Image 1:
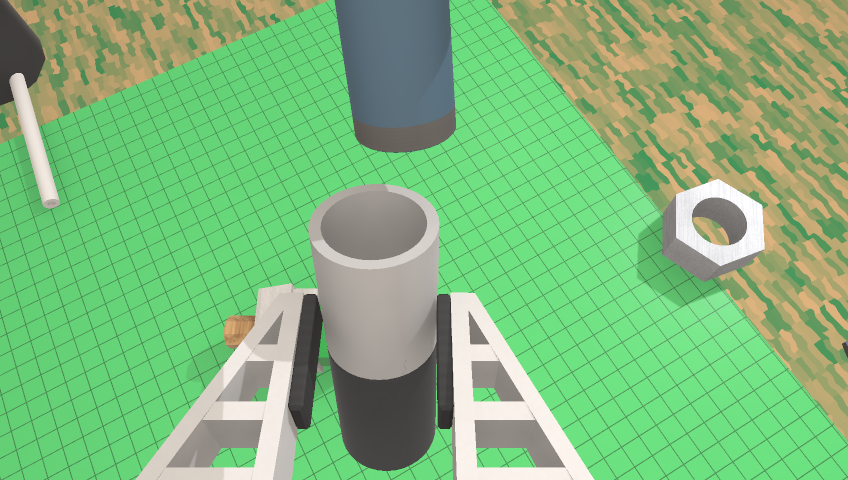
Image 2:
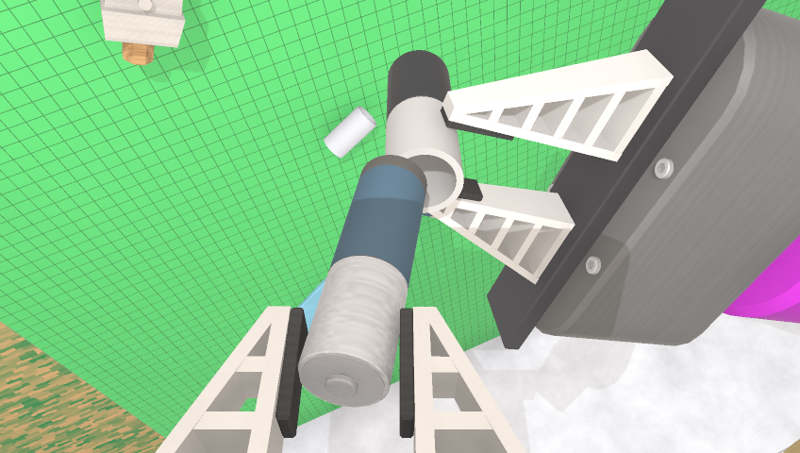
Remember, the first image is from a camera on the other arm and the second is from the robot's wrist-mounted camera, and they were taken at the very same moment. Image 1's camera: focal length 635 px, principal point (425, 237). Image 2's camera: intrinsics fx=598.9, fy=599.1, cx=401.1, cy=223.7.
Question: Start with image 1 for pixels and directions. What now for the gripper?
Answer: Swing the held cell's back end 4 degrees right and 8 degrees towards the camera, pivoting on its tip. Move the held cell 5.1 mm left and 8.4 mm towards the camera. Then slide it straight in.
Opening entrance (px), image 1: (374, 223)
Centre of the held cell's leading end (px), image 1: (405, 131)
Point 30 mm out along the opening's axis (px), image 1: (359, 16)
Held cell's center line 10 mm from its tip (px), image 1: (398, 62)
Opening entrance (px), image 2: (423, 182)
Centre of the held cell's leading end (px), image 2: (393, 181)
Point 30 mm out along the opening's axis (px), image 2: (428, 272)
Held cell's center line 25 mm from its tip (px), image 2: (372, 264)
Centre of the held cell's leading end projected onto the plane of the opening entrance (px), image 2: (394, 156)
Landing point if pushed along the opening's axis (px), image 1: (407, 186)

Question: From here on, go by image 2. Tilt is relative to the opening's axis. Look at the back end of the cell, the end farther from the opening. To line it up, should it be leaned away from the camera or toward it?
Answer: Toward it

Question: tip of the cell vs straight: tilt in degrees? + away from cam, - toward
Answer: -2°
